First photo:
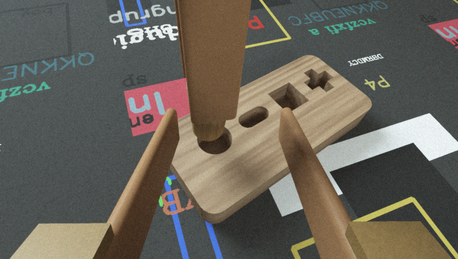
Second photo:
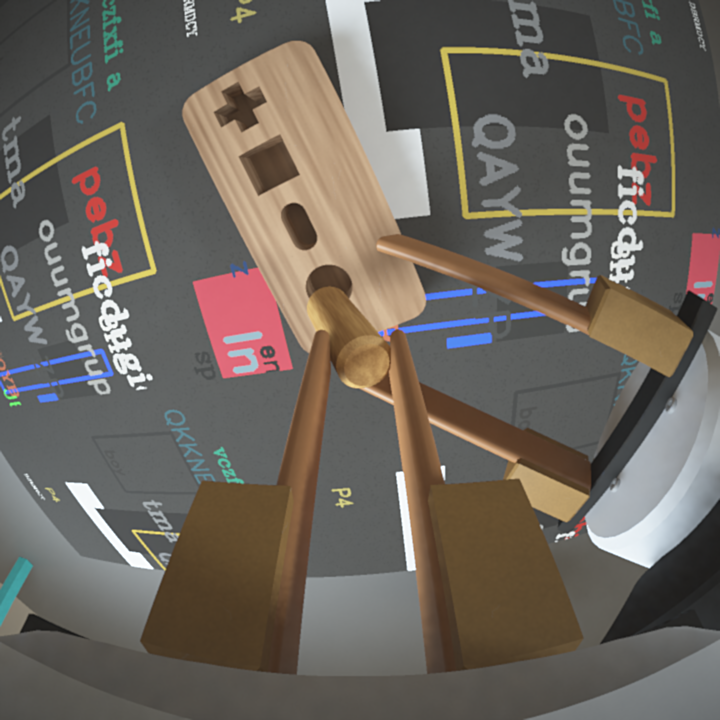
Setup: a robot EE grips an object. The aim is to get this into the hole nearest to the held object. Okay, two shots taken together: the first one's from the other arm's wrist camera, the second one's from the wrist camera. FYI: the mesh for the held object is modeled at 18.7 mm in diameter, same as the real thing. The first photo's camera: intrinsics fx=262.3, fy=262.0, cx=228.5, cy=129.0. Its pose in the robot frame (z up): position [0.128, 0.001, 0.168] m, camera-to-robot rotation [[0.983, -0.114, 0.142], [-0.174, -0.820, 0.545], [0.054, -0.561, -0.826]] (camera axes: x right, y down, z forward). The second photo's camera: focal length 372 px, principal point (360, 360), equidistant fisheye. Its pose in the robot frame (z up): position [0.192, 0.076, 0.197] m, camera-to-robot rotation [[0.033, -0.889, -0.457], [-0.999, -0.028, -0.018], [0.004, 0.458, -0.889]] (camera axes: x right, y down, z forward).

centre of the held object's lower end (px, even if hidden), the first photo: (208, 126)
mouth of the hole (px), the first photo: (214, 138)
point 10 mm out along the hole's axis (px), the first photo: (215, 130)
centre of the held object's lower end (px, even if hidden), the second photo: (327, 305)
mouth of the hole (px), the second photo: (329, 287)
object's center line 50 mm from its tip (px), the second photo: (360, 356)
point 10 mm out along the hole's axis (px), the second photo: (327, 293)
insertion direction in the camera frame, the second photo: [0.00, -0.46, 0.89]
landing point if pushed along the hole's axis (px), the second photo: (329, 295)
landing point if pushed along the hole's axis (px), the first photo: (208, 139)
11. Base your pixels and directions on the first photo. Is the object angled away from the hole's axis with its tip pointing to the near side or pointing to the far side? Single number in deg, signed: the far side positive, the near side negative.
17
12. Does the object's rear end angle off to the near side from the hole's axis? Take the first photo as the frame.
yes
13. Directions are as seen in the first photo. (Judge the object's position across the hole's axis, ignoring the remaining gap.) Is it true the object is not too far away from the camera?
Yes
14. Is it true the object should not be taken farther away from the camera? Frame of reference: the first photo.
No
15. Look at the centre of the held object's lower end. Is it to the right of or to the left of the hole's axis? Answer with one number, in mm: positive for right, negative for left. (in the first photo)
-4
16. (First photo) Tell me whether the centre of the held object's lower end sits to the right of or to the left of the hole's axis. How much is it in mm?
left, 4 mm
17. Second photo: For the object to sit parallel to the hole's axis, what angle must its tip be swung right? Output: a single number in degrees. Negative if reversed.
17
